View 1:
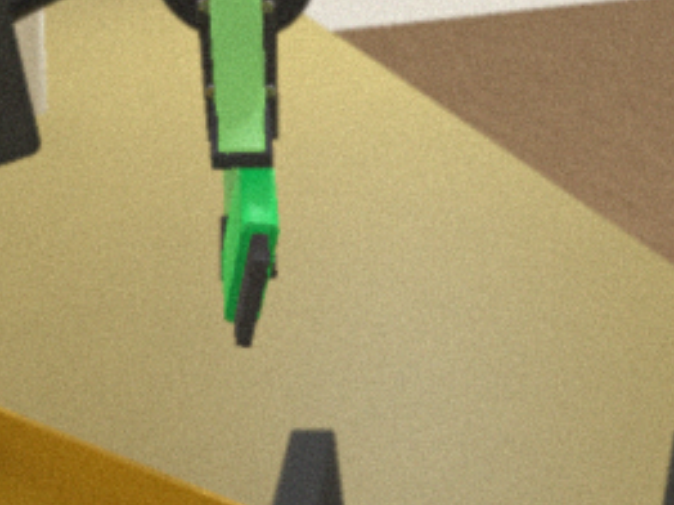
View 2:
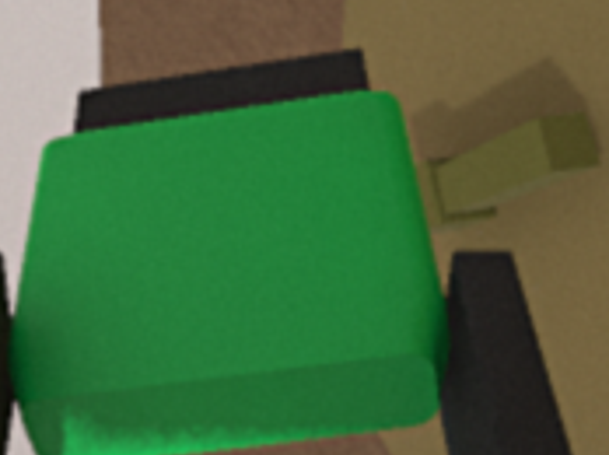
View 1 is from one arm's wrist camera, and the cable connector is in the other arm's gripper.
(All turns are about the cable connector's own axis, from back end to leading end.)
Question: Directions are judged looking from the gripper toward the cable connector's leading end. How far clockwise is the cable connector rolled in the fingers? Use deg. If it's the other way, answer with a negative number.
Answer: -10.7
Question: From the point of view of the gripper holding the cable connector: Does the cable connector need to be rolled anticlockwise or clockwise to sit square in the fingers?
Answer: Clockwise
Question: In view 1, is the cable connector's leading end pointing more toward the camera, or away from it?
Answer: Toward
